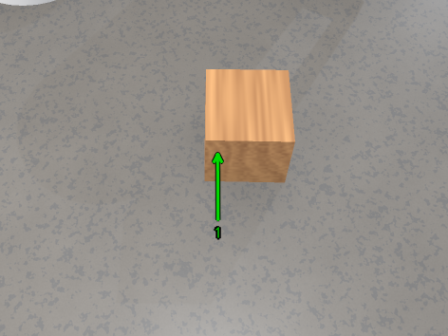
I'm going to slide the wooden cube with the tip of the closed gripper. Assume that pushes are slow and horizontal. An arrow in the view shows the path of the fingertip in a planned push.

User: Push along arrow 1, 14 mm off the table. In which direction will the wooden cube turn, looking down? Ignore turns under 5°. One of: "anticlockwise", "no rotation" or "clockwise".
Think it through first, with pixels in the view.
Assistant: The push goes from (217, 219) to (217, 154).
In the view, it goes mostly up.
The center of mass is at (245, 126). Projected to the push's height, it's at (245, 132).
The push's line passes left of the center of mass.
Pushing up, left of the center of mass, turns it clockwise.
Answer: clockwise
